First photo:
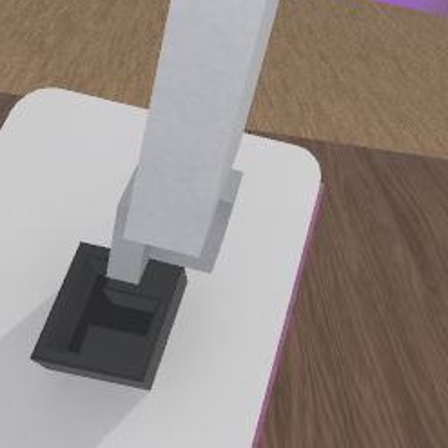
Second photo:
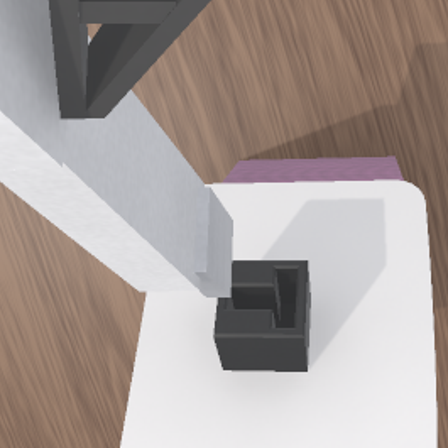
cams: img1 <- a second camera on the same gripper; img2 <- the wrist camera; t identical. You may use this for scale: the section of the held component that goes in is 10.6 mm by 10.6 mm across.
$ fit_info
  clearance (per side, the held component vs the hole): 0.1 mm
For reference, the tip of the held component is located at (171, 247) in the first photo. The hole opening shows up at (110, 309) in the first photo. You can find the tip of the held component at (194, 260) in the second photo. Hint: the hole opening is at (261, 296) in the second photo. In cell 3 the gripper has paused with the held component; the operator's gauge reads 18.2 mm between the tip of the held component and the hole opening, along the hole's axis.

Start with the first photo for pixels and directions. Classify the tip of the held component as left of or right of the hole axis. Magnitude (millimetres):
7.9 mm right

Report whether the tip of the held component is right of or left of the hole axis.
right

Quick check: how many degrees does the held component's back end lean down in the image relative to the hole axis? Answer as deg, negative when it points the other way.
-18

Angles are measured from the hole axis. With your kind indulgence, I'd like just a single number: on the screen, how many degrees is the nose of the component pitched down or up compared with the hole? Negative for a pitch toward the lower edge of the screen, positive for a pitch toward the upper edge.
-18°

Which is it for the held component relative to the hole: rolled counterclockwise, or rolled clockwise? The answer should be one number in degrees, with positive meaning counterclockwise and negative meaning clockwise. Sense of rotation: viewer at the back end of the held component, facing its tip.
0

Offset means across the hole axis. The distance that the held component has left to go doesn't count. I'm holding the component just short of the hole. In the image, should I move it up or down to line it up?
down

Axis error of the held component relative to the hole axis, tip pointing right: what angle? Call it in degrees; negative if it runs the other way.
-7

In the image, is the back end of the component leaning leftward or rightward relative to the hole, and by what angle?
Rightward, 7°

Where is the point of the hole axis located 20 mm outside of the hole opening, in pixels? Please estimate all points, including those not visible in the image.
(87, 277)

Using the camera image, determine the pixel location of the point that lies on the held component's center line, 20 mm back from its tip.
(197, 140)

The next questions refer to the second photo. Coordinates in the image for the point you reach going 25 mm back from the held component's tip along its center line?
(137, 201)

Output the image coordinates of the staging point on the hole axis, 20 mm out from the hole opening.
(248, 221)

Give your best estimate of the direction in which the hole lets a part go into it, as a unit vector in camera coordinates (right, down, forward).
[0.23, 0.63, 0.74]

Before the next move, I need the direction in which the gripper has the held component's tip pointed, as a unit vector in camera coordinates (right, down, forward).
[0.33, 0.34, 0.88]

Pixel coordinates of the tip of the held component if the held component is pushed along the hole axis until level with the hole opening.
(213, 324)

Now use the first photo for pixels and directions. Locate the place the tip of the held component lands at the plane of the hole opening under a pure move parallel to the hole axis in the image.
(179, 279)

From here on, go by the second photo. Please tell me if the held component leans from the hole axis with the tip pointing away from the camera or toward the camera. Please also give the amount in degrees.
17° away

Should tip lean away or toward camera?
toward
